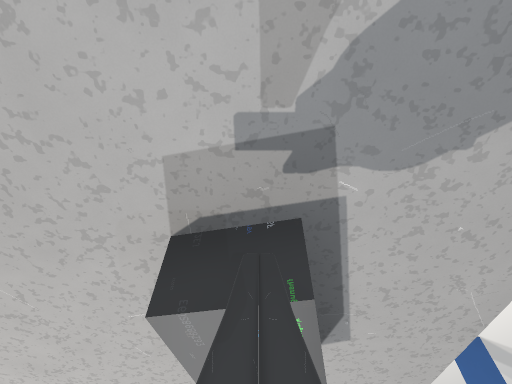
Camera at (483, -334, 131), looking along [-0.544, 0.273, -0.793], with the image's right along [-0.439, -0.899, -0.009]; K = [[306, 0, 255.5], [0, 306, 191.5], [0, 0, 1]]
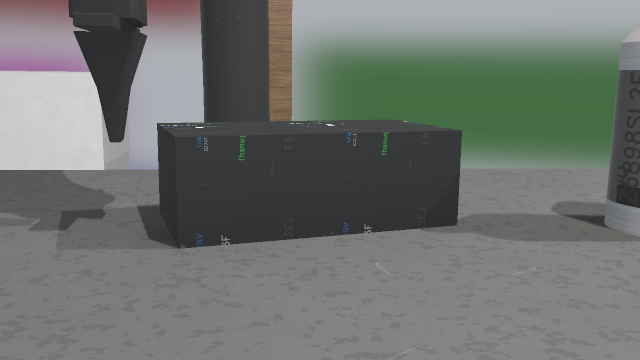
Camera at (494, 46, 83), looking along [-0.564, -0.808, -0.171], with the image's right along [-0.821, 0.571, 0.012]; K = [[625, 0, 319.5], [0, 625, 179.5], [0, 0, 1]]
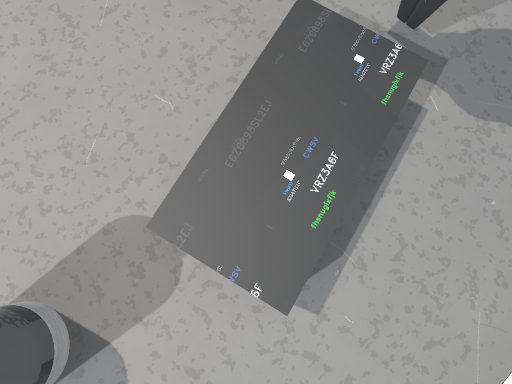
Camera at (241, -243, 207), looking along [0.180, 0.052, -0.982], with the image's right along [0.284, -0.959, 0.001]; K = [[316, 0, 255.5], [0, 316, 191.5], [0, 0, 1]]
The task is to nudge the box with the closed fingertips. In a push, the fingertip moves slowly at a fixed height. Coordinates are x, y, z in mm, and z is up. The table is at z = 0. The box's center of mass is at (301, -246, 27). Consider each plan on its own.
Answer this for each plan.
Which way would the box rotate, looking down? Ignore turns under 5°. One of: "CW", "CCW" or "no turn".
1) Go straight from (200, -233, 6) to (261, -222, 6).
CW
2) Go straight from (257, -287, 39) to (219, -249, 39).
CW
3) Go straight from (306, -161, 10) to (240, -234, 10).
CCW
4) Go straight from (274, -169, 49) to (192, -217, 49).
CCW
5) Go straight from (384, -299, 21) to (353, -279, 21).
no turn
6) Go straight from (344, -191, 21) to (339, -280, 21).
CW
